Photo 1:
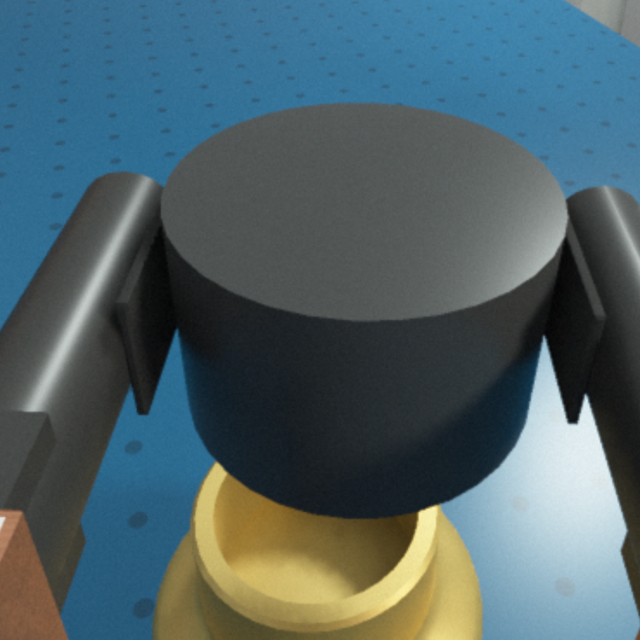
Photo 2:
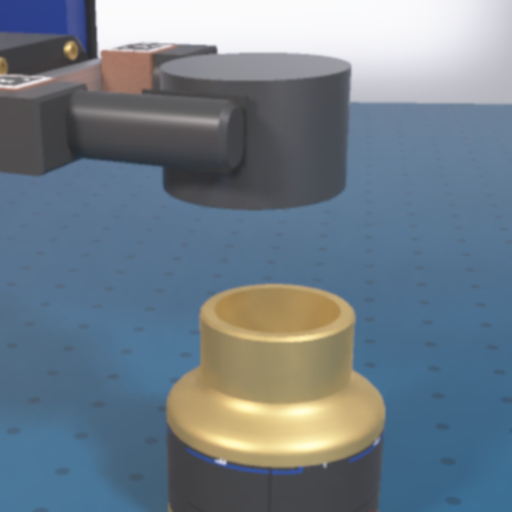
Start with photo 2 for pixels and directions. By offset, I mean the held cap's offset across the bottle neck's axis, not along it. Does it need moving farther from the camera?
Yes.
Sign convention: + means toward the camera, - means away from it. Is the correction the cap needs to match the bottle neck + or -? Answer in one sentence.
The correction is -.
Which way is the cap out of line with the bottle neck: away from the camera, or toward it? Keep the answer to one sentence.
It is out of line toward the camera.
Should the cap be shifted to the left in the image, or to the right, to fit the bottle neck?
It should be shifted to the right.
